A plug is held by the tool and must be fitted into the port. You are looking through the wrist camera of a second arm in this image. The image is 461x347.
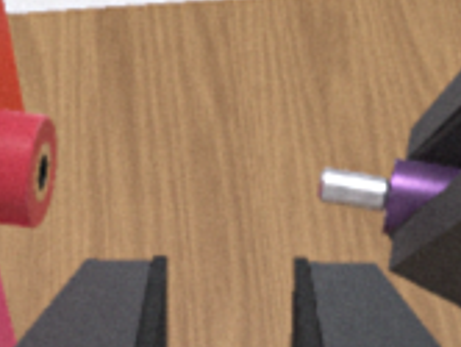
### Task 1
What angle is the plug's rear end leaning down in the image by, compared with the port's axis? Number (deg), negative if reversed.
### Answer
3

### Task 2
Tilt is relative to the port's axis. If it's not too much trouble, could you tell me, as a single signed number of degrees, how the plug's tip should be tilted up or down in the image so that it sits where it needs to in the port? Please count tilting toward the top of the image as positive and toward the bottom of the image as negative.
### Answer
-3°
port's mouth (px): x=42, y=172
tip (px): x=319, y=184
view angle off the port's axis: 76 deg
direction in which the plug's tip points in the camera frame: [-0.98, -0.18, 0.11]
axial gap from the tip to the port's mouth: 44.9 mm
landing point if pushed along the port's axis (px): x=43, y=150
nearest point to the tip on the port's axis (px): x=316, y=206
